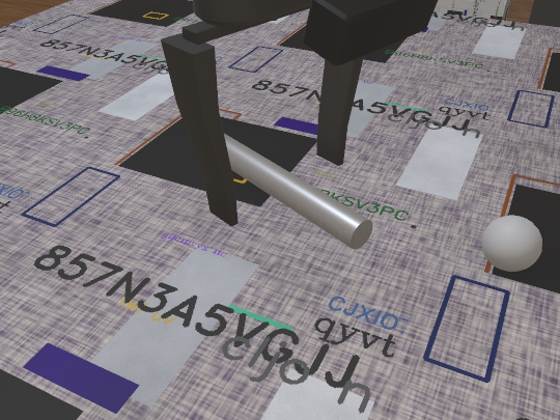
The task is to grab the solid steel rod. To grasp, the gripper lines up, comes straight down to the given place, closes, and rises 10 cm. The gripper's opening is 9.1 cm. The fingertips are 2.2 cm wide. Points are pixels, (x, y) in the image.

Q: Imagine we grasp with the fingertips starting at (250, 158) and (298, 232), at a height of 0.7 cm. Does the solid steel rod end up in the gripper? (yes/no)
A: no
